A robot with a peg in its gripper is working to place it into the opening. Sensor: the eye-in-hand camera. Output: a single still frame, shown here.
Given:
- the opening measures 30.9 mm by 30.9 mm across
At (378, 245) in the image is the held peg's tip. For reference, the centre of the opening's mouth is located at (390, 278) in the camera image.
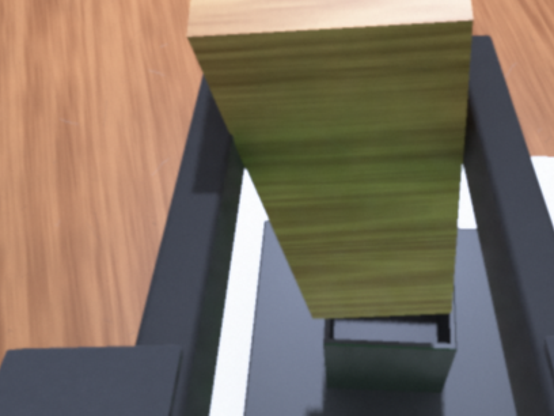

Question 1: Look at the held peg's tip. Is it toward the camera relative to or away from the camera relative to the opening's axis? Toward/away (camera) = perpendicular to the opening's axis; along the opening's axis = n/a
Toward
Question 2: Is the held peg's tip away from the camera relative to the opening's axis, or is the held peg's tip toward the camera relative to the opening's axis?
Toward
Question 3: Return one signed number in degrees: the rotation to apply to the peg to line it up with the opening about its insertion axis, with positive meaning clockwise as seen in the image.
4
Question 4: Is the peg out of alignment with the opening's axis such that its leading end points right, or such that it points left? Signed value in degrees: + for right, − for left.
+4
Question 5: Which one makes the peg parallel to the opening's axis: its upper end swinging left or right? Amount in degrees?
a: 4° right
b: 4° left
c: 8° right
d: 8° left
a
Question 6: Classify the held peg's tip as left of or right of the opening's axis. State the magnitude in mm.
Left, 4 mm
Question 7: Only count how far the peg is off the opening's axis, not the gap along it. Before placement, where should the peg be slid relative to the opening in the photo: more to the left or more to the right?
It should be slid more to the right.
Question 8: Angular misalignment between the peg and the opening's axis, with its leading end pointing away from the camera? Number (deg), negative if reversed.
+3
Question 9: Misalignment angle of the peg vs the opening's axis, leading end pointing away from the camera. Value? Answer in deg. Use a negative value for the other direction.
+3
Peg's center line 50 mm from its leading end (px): (365, 158)
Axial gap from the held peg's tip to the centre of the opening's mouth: 38 mm
